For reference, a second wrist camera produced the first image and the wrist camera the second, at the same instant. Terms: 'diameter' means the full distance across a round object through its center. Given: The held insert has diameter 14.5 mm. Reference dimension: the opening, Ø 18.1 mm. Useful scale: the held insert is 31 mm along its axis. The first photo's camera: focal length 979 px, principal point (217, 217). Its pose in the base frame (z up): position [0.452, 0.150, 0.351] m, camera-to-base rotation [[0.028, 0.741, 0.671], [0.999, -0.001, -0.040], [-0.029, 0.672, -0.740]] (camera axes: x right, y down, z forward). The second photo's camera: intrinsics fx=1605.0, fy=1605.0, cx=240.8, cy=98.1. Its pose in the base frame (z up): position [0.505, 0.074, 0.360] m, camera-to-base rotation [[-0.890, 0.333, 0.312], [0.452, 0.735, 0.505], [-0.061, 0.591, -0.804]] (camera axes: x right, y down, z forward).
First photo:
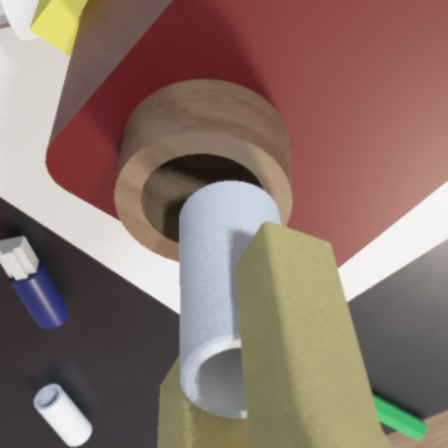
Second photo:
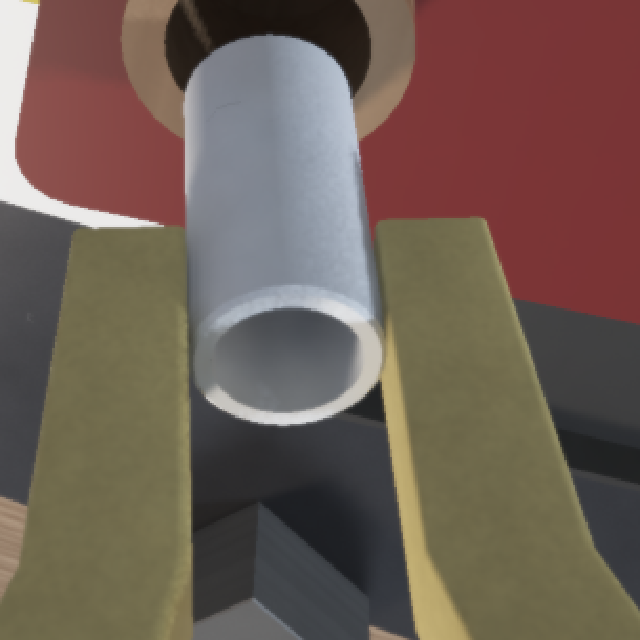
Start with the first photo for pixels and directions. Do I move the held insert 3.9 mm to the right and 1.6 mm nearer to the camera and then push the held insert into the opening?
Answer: No. That move goes the wrong way. Swing the held insert's tail end 4° to the left and 5° further from the camera, pivoting on its leading end. Move the held insert 3.9 mm to the left and 1.6 mm nearer to the camera. Then slide it straight in.
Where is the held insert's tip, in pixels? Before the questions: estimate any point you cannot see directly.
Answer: (229, 222)
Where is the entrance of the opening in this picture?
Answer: (203, 202)
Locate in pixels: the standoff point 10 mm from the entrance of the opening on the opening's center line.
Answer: (200, 251)
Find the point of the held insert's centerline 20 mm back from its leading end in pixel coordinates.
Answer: (236, 318)
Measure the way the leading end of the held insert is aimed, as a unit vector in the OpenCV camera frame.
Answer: [-0.04, -0.61, 0.79]
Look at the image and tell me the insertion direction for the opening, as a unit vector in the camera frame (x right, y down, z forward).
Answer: [0.03, -0.67, 0.74]
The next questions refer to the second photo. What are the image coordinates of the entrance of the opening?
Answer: (267, 49)
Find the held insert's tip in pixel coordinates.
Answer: (267, 102)
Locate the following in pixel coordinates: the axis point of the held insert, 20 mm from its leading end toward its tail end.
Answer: (279, 261)
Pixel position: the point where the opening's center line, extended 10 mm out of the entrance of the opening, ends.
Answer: (261, 118)
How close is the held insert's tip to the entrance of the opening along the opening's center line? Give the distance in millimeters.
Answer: 2.2 mm
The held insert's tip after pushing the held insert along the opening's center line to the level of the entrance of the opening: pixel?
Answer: (268, 88)
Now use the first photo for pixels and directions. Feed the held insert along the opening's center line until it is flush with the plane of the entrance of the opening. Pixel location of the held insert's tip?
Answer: (229, 212)
